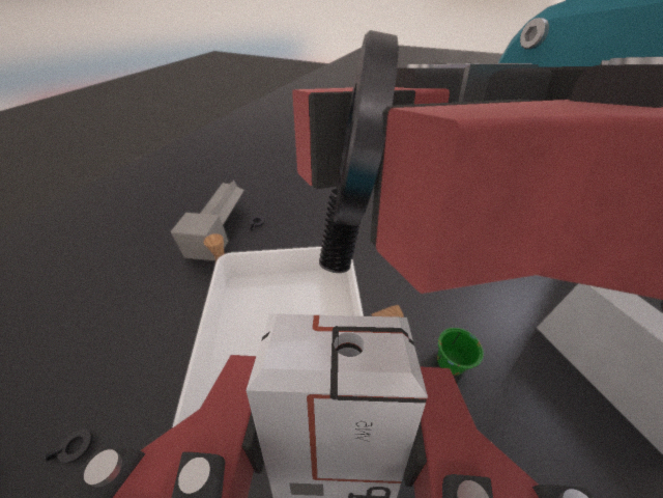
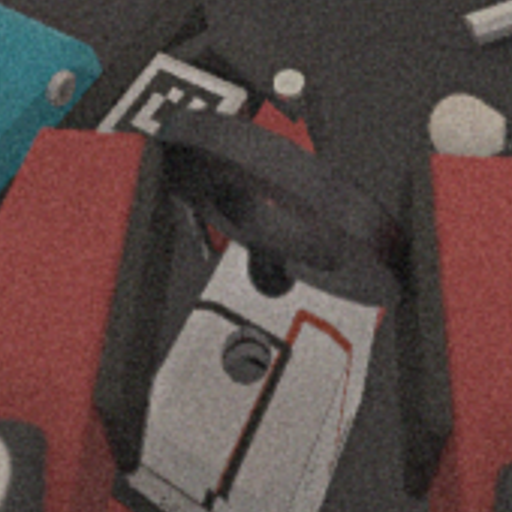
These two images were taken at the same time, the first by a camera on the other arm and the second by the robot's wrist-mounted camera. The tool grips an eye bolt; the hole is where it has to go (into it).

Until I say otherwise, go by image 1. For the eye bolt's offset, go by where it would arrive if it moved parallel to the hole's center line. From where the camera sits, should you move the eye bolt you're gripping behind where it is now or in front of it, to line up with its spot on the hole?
In front
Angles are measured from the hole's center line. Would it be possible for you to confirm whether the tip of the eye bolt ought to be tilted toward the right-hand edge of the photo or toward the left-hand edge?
It ought to be tilted toward the right-hand edge.
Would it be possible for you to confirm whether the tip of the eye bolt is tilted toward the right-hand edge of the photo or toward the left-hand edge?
It is tilted toward the left-hand edge.
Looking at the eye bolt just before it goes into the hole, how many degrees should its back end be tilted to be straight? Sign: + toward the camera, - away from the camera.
+5.9°
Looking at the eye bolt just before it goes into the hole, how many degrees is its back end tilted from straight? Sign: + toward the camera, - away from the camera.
-5.9°
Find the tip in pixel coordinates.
(334,265)
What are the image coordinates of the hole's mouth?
(349,344)
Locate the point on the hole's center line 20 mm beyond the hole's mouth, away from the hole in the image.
(354,244)
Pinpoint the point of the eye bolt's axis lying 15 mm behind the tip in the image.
(354,163)
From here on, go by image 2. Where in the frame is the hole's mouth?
(246,355)
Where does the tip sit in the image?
(273,269)
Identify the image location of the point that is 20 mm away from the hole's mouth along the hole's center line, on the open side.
(243,265)
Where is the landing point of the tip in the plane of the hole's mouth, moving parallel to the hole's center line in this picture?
(272,336)
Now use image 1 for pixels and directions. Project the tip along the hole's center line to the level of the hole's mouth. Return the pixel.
(333,336)
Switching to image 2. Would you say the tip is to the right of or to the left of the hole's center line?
right
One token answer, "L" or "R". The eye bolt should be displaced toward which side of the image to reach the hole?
L
